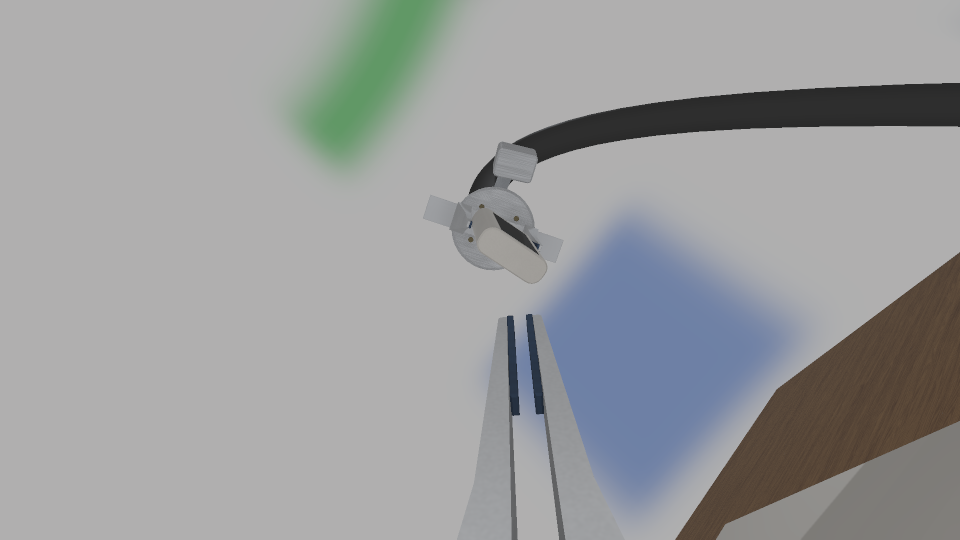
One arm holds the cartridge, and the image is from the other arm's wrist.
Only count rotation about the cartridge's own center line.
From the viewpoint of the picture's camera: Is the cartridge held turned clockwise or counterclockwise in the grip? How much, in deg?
Clockwise, 16°
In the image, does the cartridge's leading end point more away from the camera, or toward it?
Toward
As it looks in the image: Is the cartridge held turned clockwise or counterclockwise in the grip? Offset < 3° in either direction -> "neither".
Clockwise
